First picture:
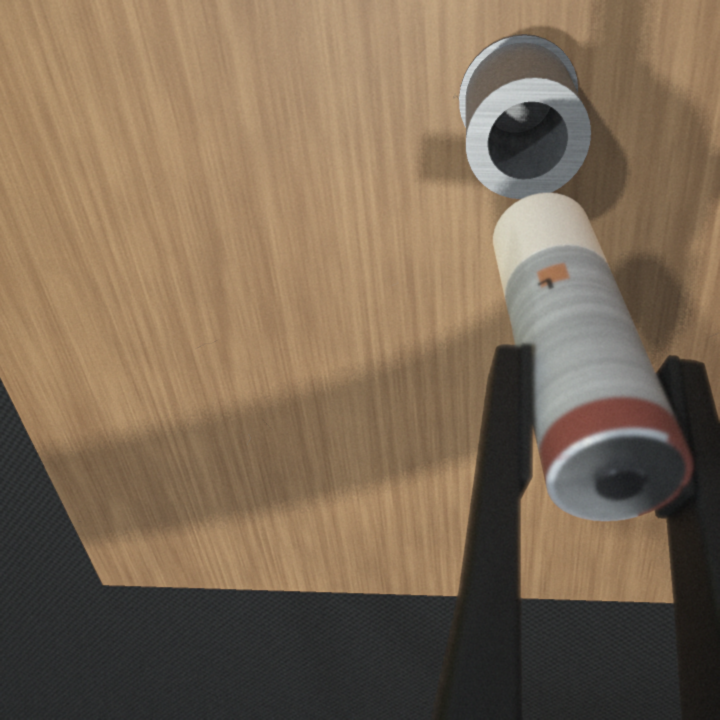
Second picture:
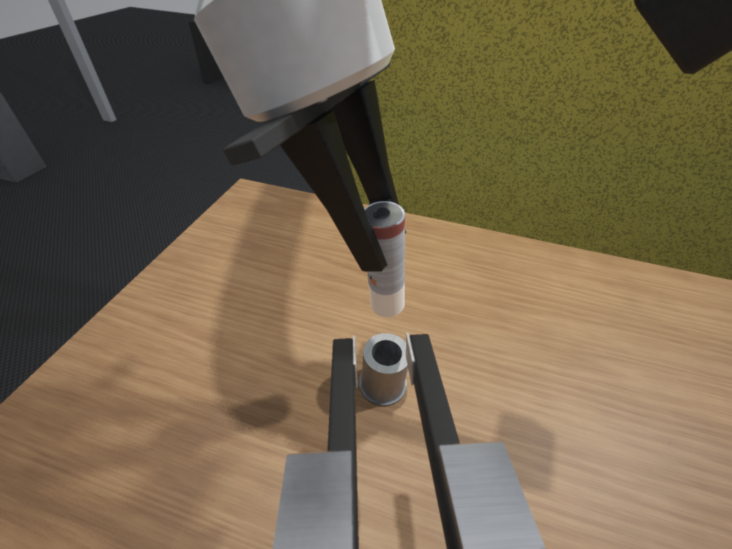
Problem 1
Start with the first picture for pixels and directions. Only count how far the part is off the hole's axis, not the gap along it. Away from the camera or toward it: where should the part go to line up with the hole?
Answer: Toward it

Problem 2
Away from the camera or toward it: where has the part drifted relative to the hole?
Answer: Away from it

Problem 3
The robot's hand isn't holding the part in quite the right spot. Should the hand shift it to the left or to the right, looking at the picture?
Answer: It should shift it to the right.

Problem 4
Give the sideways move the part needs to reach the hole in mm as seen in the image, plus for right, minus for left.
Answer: +1.6 mm

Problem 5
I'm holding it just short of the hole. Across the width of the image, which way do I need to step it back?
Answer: To the right.

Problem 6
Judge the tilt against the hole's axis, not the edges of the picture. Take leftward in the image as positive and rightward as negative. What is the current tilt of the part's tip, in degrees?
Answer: 3°

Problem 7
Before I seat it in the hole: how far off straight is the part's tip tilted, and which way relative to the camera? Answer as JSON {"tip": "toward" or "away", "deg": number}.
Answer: {"tip": "toward", "deg": 6}

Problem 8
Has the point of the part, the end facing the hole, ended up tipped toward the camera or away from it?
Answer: Toward the camera

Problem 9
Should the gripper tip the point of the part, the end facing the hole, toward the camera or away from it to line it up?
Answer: Away from it
